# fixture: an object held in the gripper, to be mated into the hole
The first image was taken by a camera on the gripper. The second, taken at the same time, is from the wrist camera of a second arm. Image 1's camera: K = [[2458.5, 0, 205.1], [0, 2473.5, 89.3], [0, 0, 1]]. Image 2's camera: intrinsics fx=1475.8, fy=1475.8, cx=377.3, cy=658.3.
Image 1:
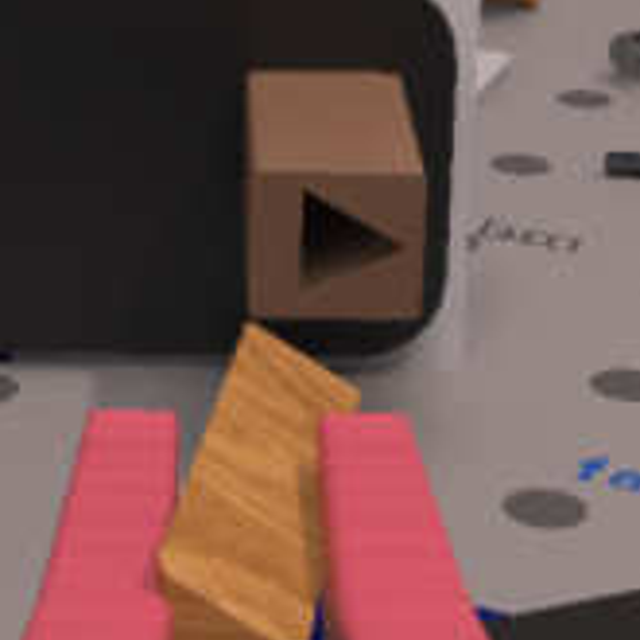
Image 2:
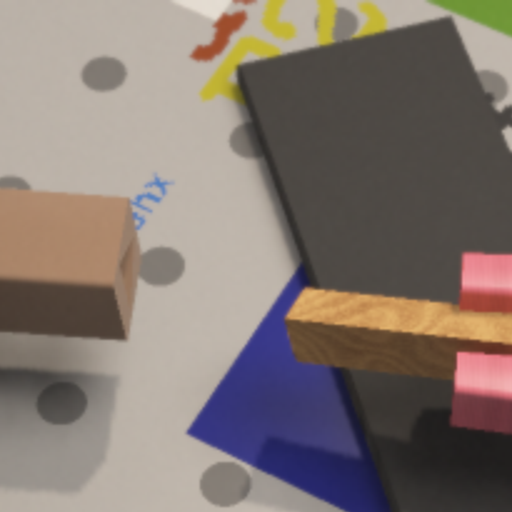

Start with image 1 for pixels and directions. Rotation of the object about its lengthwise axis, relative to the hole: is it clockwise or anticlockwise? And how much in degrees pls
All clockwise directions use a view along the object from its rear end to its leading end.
0.0°

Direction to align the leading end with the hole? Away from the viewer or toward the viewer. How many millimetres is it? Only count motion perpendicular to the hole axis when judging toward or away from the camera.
Toward, 1.7 mm

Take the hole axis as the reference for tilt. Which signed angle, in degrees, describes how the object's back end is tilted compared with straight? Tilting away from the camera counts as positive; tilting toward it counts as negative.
-7.8°

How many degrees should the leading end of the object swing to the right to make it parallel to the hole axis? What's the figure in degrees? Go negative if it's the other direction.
-6.4

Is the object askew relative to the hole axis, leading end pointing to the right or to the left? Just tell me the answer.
Right
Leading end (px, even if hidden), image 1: [285, 384]
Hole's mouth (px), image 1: [336, 246]
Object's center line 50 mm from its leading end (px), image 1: [210, 629]
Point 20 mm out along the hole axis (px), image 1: [348, 335]
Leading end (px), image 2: [292, 322]
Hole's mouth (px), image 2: [128, 270]
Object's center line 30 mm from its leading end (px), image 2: [493, 345]
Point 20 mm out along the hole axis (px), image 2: [263, 280]
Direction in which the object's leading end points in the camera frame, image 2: [-0.97, -0.15, 0.17]
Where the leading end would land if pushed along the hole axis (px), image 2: [125, 310]
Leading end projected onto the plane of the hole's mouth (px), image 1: [277, 270]
